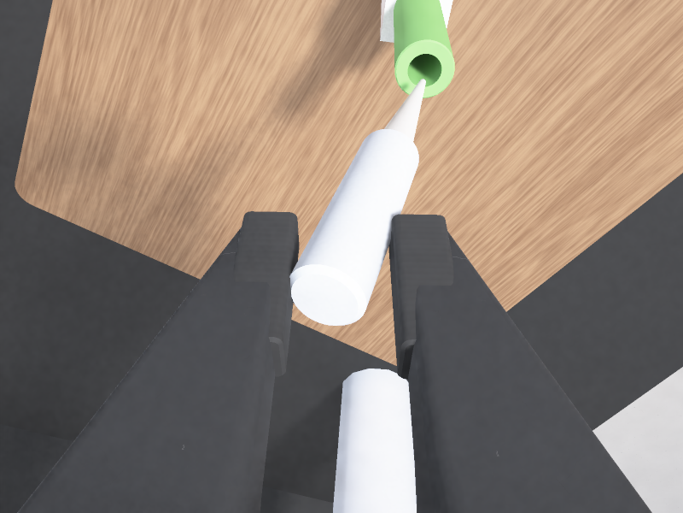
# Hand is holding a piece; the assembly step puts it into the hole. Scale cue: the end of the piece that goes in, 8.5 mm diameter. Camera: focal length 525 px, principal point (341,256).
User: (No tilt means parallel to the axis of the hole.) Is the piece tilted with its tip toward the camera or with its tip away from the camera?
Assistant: It's tilted 3° with its tip away from the camera.
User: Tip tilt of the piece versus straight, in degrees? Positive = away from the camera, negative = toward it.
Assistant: +3°
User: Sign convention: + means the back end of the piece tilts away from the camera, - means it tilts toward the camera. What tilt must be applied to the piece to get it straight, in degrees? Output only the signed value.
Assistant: +3
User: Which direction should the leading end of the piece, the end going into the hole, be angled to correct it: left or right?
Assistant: left
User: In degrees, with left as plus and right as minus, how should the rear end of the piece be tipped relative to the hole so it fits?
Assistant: -13°
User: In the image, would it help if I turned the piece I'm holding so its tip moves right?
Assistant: No
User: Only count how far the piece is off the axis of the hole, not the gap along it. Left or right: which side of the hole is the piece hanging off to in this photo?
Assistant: left
